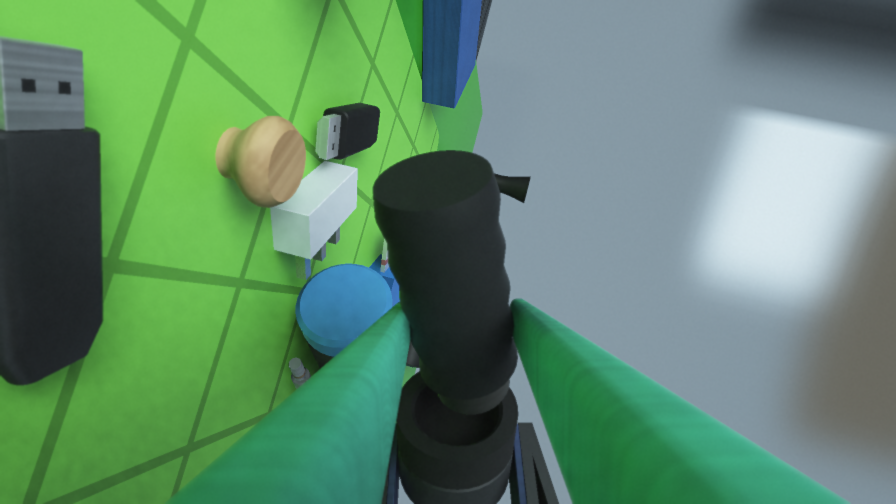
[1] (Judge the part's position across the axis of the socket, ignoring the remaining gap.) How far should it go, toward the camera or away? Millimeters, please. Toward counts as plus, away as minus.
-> +4 mm
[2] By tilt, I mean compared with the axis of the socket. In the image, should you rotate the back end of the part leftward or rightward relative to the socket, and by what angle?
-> Rightward, 10°
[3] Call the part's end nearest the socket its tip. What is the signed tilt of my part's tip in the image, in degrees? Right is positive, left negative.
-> 10°
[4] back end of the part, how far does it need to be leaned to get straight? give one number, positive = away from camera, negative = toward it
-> +5°
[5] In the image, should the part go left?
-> Yes
